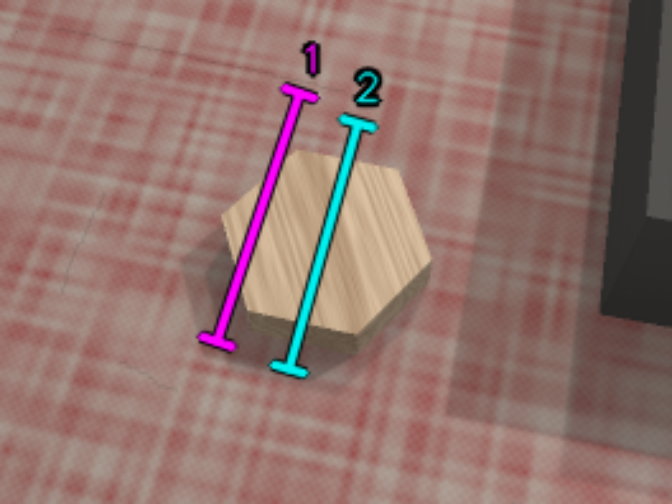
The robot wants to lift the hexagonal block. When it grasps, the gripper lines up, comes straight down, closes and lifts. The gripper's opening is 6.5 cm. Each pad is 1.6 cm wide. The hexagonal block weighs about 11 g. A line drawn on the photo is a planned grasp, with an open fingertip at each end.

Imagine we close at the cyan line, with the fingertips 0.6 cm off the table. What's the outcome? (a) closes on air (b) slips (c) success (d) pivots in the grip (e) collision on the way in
c
